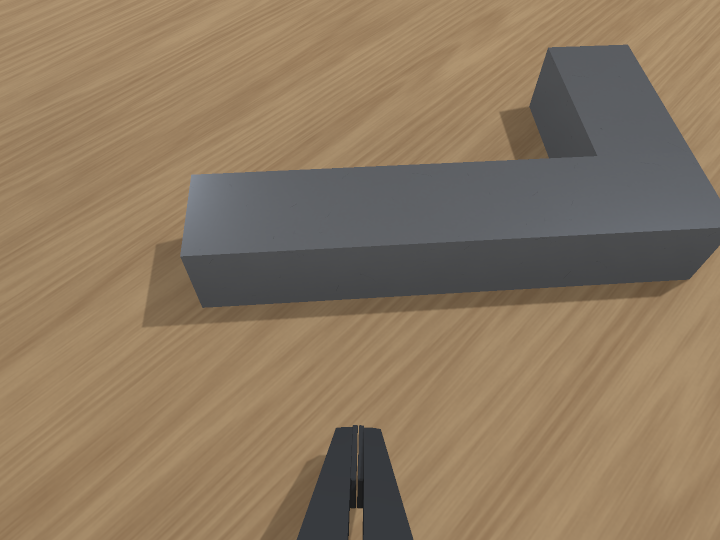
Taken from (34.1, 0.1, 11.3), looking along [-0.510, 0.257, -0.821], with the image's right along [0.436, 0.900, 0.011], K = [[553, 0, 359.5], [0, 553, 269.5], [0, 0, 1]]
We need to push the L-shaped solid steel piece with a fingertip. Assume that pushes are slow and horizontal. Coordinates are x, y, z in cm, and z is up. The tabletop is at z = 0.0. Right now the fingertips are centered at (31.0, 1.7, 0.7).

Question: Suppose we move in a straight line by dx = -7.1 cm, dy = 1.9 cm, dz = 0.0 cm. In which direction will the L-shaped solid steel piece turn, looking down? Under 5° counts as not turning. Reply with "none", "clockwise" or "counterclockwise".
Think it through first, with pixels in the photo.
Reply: The push goes from (358, 437) to (306, 170).
In the photo, it goes mostly up.
The center of mass is at (494, 198). Projected to the push's height, it's at (491, 206).
The push's line passes left of the center of mass.
Pushing up, left of the center of mass, turns it clockwise.
Answer: clockwise
